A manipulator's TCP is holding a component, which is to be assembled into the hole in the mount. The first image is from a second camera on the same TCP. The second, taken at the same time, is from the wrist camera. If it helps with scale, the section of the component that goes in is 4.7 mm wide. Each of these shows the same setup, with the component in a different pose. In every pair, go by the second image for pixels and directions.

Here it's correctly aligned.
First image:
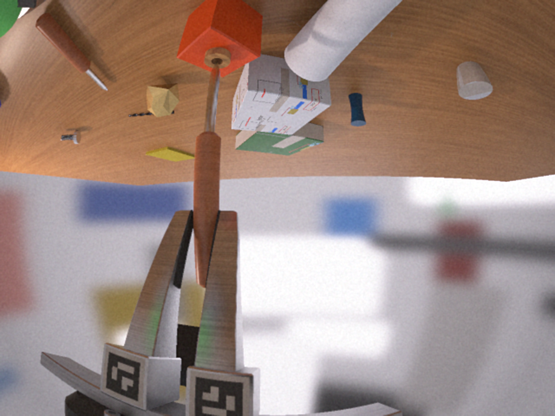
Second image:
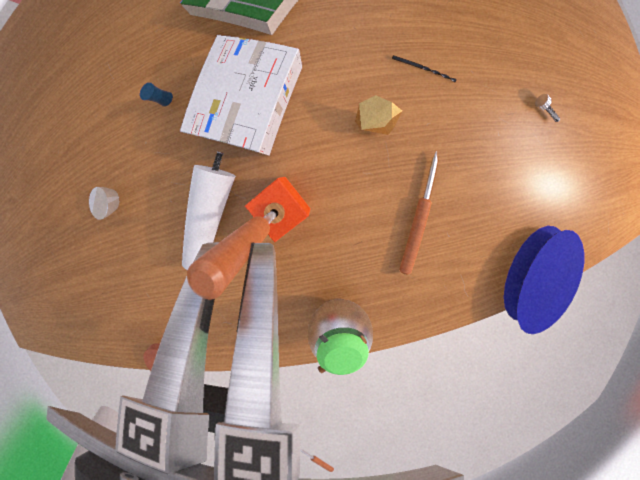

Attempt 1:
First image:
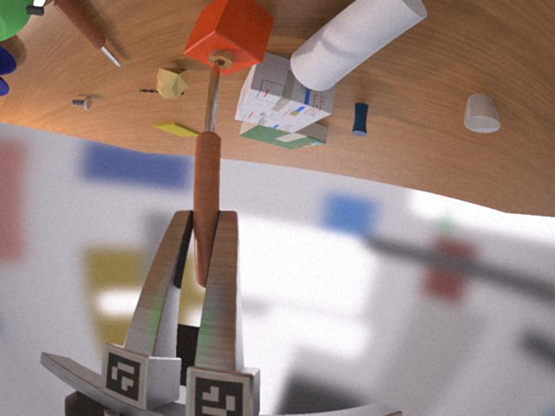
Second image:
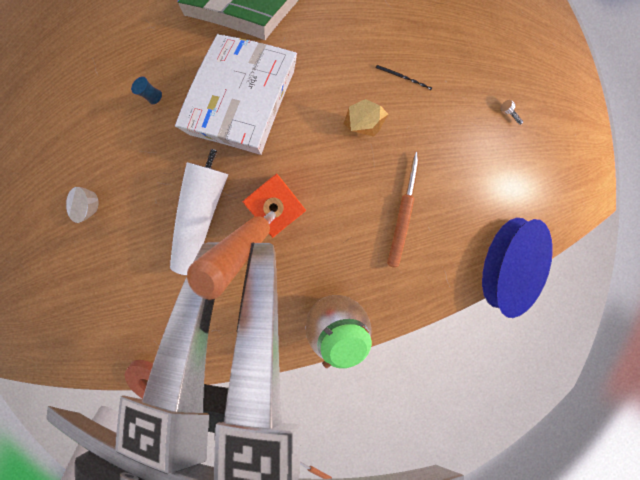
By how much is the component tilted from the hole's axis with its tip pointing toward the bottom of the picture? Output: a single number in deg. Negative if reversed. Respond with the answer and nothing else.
-4
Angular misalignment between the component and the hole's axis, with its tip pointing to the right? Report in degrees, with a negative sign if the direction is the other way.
9
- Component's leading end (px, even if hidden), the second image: (273, 213)
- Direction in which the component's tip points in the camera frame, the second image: [0.00, -0.27, 0.96]
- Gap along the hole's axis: 2 mm
